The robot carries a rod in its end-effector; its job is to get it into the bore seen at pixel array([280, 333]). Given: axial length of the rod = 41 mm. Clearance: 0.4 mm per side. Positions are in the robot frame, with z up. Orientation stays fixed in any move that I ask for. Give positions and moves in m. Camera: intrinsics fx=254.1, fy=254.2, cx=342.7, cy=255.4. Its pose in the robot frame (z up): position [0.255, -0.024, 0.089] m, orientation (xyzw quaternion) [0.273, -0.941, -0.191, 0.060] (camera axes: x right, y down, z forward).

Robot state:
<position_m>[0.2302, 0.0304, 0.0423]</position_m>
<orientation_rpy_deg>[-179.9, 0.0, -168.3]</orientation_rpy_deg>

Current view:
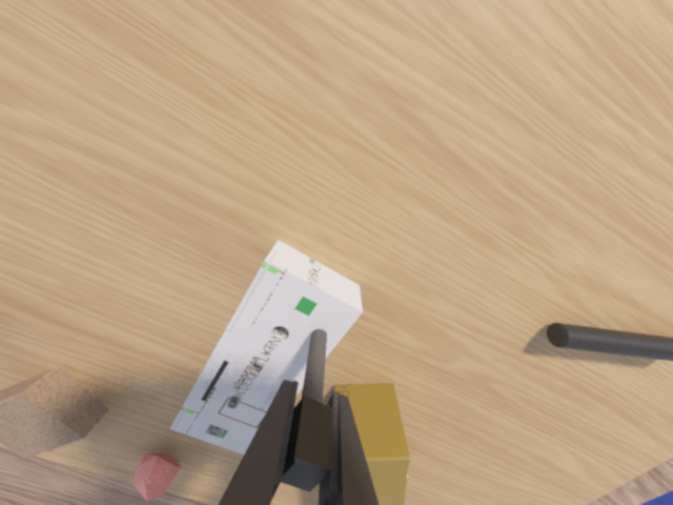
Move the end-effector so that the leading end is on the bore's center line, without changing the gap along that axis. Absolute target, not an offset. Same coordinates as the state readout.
[0.2415, 0.0382, 0.0423]
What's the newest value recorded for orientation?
[-179.9, 0.0, -168.3]
